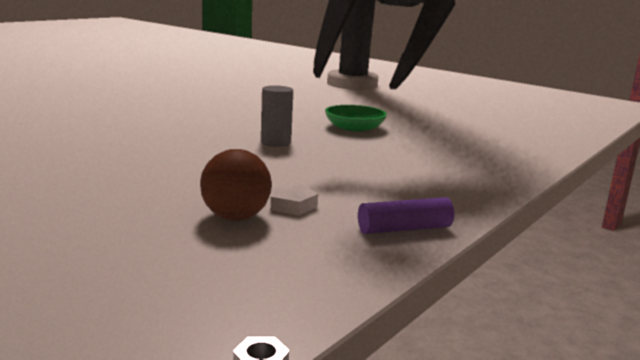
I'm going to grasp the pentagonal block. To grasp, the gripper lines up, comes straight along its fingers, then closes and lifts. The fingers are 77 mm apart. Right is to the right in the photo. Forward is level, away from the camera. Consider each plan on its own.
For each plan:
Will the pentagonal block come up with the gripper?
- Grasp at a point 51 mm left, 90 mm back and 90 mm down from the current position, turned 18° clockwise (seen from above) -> Yes.
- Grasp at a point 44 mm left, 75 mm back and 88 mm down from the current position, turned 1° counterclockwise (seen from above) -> No.
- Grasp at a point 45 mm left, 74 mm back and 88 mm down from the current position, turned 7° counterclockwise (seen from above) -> No.
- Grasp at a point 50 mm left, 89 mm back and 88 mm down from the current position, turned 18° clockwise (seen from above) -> Yes.
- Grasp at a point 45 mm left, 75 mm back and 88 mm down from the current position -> No.
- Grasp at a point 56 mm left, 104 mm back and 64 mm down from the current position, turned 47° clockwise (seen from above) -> No.
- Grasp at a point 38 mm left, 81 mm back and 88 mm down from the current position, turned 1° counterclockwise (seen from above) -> No.
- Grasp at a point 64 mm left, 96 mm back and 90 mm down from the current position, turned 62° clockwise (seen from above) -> Yes.
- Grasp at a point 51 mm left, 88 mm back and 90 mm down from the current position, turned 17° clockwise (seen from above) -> Yes.
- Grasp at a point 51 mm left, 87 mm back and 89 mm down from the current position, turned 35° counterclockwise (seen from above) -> Yes.
